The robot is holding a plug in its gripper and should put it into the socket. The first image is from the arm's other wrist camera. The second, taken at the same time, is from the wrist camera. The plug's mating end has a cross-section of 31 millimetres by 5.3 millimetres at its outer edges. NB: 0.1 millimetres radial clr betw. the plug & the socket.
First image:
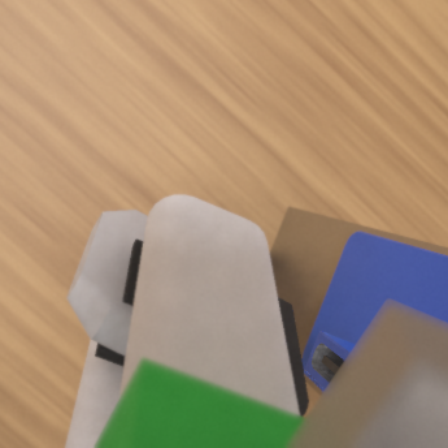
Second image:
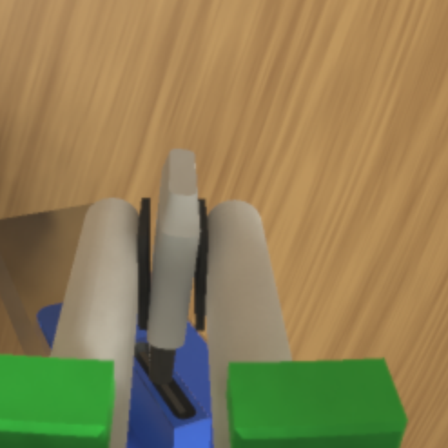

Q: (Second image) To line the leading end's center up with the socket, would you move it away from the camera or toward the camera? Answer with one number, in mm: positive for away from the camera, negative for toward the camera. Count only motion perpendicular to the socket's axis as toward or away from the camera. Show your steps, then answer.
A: The second image: leading end at (161, 343), socket at (161, 378)
The first image: leading end at (292, 357), socket at (342, 376)
Let g be the gap along the axis, d the offset away from the second image's camera, and s the offset to the right in the second image
s ≈ 0.0 mm
In the second image it looks 8.2 mm out along the axis: 0.75 g + 0.66 d = 8.2
In the first image it looks 0.0 mm across the axis (down is positive): -0.55 d - 0.83 s = 0.0
Solving: g = 10.9 mm, d = 0.0 mm
Answer: 0.0

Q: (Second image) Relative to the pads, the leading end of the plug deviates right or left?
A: Left

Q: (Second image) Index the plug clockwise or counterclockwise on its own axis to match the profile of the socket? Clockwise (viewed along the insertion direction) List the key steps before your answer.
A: Across its leading end, its midline runs from (150, 342) to (172, 344)
Matched to the socket, that would run from (150, 345) to (171, 341)
So it's rolled about 25° clockwise
Answer: Counterclockwise

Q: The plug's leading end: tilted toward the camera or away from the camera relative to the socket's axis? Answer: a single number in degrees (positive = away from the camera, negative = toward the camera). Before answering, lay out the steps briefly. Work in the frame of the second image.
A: Leading end at (161, 343)
30 mm back along its center line: (175, 231)
If it were straight, that would be at (161, 233)
The difference has a component of 2.1 px away from the camera
At about 2.26 px/mm, that's 2.1 / 2.26 = 0.9 mm
Its back end leans asin(0.9 / 30) = 2° that way, so its leading end points toward the camera
Answer: -2
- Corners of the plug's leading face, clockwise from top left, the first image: (292, 300), (311, 407), (293, 428), (278, 318)
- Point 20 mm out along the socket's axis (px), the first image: (250, 340)
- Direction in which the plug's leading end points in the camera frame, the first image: [0.86, 0.48, 0.16]
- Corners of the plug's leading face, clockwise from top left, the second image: (152, 307), (172, 309), (172, 385), (147, 383)
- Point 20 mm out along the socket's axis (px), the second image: (161, 312)
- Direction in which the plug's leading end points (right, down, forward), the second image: [-0.12, 0.94, 0.31]
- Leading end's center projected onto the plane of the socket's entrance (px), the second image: (161, 378)
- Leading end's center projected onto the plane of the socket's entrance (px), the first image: (342, 376)

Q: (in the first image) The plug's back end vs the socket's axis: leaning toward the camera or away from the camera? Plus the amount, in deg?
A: 1 degree toward
